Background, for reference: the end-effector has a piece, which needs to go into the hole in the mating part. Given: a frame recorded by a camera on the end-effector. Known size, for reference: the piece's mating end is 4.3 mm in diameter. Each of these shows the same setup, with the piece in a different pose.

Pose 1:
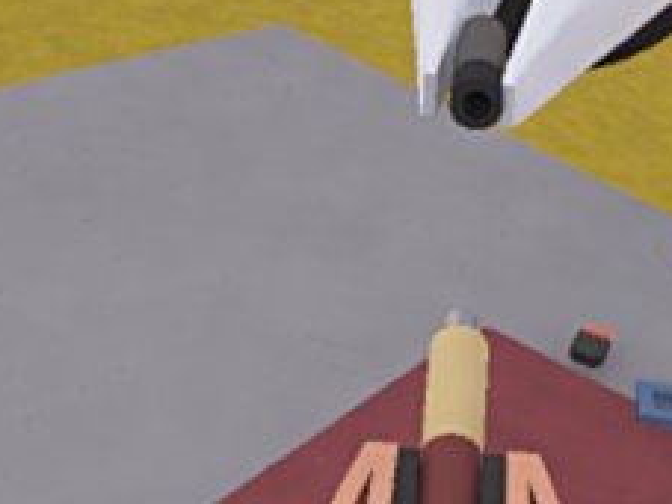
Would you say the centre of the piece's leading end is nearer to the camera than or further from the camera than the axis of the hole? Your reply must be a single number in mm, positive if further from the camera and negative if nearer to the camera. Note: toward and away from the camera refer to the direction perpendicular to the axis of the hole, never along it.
0.0

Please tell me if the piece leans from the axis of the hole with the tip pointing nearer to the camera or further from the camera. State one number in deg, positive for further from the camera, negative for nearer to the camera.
0

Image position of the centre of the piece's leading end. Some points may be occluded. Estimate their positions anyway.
(461, 319)

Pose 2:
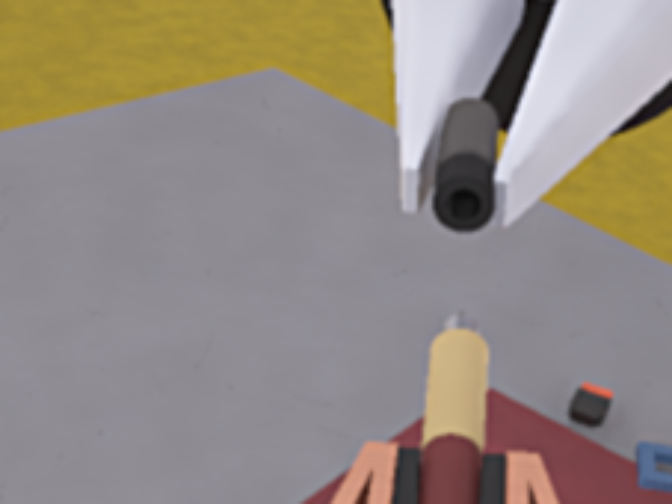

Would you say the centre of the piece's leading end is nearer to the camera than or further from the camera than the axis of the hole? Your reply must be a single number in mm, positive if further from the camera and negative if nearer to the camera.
0.8

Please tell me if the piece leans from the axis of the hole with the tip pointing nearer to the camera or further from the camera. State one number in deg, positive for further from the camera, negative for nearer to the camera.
0

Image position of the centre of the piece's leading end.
(461, 323)
